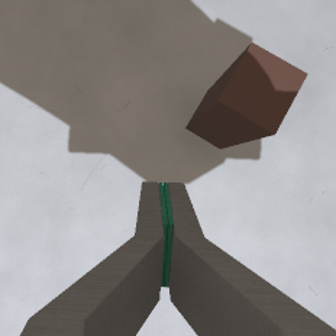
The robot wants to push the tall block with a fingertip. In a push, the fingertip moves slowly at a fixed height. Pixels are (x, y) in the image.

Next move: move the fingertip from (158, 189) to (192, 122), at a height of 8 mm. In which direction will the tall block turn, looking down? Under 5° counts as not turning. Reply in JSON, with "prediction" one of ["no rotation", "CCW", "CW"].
{"prediction": "CW"}
